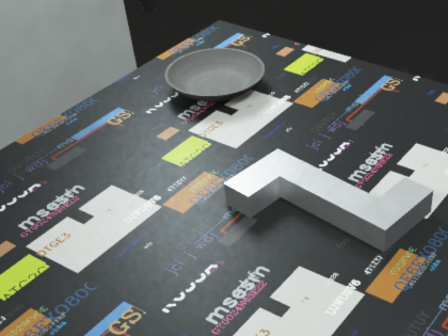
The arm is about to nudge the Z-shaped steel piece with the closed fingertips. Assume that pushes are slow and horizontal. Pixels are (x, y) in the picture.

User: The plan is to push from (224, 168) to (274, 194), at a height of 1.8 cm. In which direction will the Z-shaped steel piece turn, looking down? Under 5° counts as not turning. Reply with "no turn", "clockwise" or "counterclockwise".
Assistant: counterclockwise
